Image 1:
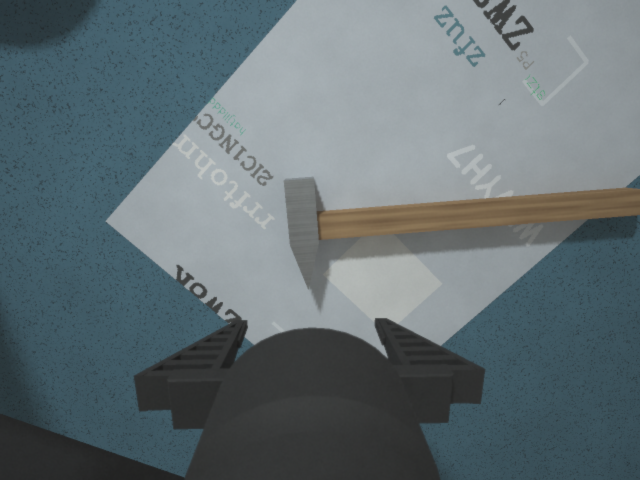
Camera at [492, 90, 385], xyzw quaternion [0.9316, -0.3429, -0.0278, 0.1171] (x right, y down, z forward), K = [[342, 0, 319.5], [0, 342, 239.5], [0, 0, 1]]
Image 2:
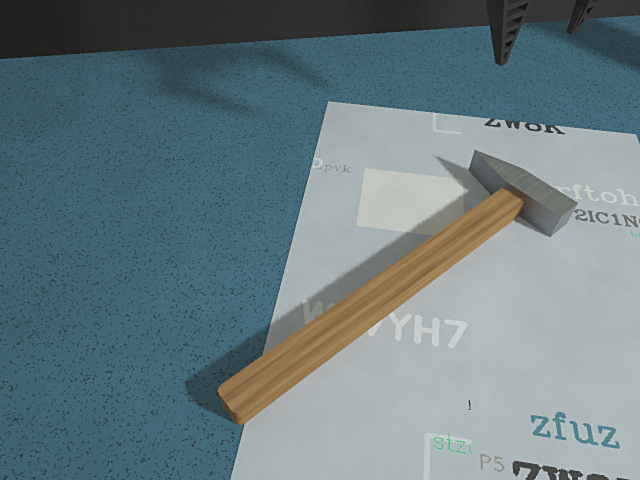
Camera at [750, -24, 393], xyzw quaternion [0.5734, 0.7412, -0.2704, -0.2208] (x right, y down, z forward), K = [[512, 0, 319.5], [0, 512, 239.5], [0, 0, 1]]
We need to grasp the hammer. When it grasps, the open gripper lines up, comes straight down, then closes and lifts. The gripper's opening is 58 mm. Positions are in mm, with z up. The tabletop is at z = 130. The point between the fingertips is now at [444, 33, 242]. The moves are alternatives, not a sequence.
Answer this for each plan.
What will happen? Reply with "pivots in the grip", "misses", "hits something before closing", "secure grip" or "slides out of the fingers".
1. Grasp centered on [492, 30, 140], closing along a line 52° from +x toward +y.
secure grip
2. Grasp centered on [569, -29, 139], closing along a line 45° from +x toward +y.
pivots in the grip
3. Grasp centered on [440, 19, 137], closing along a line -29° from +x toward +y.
secure grip
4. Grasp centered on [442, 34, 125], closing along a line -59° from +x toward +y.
hits something before closing
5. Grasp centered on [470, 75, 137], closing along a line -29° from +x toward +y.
secure grip
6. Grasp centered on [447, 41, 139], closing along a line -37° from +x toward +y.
secure grip
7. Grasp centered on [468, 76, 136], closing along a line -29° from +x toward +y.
secure grip
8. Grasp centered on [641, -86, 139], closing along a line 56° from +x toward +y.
pivots in the grip
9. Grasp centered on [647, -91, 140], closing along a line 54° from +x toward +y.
pivots in the grip
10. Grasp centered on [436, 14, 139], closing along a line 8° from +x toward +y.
misses
